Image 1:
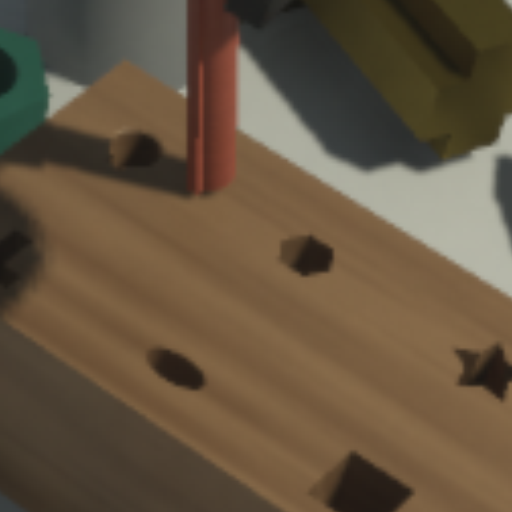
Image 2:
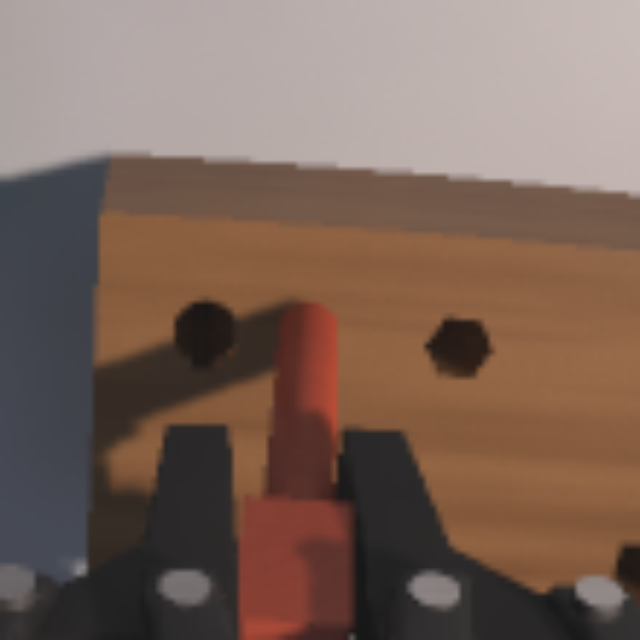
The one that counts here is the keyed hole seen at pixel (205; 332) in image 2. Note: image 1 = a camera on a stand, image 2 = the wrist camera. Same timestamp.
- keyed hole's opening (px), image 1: (135, 147)
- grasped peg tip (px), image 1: (211, 173)
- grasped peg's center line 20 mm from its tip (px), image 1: (212, 77)
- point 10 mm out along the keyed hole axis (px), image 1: (144, 99)
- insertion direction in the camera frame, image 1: [-0.05, 0.56, 0.83]
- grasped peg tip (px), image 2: (309, 328)
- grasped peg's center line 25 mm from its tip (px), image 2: (303, 423)
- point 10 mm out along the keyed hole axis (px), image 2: (207, 358)
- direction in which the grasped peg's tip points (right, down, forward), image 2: [0.13, -0.54, 0.83]
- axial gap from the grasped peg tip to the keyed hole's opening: 2.0 mm
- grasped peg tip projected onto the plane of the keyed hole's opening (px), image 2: (307, 323)
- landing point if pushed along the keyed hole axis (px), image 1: (209, 182)

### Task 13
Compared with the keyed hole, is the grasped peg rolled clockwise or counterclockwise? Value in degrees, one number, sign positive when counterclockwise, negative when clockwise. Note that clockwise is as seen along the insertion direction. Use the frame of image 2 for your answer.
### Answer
+2

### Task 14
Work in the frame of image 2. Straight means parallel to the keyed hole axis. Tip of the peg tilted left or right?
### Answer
Right

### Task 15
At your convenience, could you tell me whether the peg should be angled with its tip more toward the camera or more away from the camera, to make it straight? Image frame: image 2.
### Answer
Away

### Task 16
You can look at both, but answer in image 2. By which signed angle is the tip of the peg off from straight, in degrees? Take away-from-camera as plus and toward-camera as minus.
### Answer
-6°
